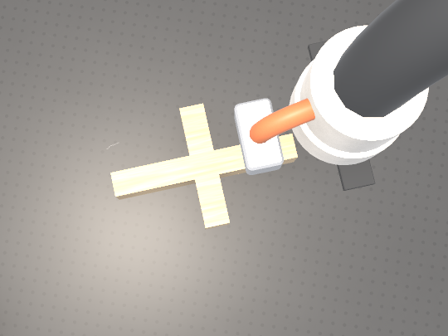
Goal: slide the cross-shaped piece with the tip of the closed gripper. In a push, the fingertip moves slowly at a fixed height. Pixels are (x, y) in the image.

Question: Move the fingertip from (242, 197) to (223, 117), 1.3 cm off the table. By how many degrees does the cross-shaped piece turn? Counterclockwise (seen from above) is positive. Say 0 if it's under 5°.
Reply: 38
